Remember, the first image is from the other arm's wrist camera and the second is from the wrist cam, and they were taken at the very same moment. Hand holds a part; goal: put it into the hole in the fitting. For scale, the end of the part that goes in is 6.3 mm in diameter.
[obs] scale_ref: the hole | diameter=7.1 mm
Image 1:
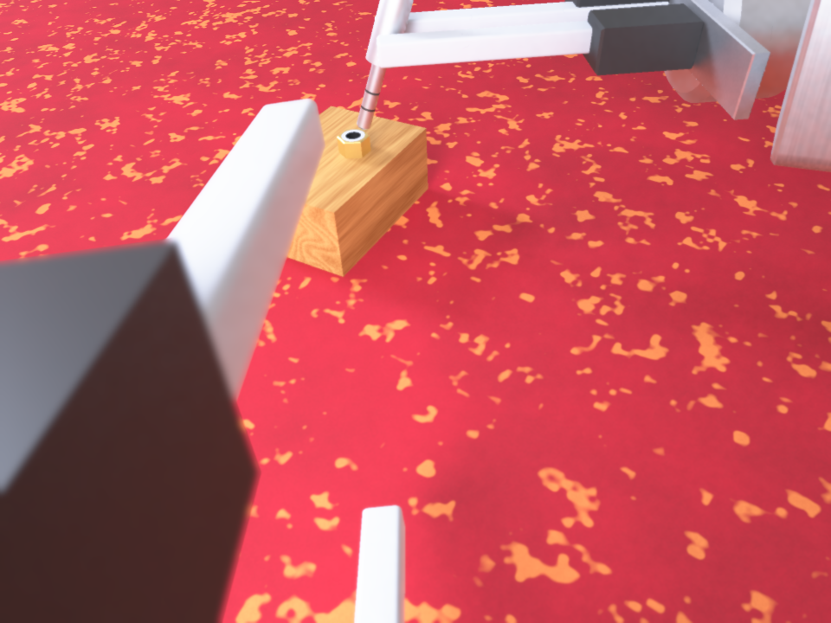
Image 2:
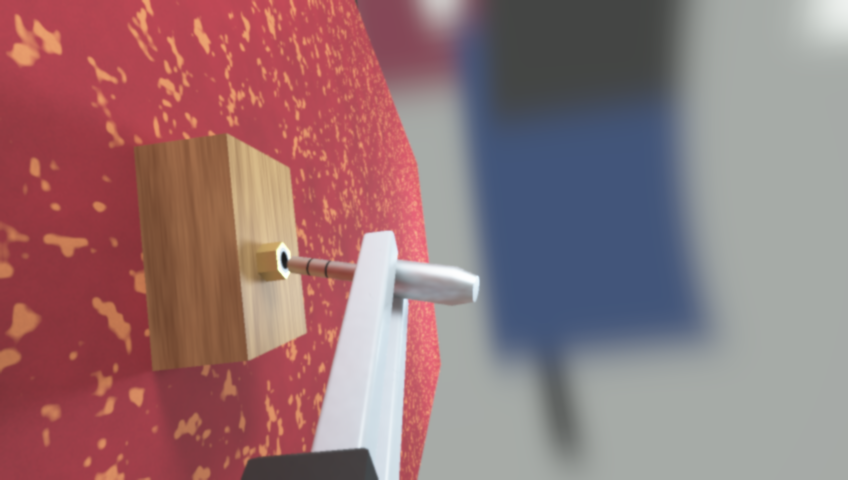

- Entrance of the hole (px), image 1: (353, 135)
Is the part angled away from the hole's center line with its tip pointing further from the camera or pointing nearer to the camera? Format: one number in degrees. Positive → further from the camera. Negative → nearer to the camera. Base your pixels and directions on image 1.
-2
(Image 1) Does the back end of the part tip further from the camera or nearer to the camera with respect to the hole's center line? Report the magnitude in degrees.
2° further
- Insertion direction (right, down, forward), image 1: [0.05, 0.73, 0.68]
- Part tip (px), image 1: (363, 127)
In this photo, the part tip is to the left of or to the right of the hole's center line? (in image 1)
Right
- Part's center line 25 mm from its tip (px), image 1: (377, 73)
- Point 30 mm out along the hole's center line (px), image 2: (361, 250)
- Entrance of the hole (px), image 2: (284, 260)
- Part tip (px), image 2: (290, 264)
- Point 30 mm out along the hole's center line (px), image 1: (345, 70)
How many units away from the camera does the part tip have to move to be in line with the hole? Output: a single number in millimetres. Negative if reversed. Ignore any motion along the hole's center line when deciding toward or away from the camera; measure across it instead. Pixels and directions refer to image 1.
1.0
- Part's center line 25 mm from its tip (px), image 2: (350, 272)
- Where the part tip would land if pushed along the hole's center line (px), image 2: (280, 265)
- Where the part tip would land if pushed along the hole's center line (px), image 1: (363, 135)
